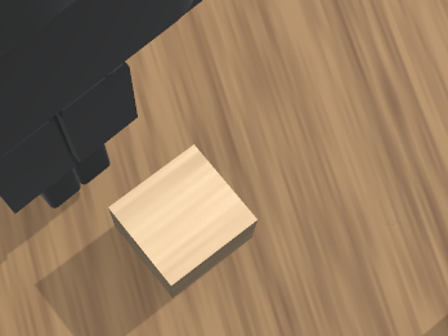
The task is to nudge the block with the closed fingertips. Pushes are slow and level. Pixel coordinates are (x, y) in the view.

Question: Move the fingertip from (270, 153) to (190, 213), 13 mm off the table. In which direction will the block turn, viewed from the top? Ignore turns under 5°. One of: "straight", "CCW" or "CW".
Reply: straight
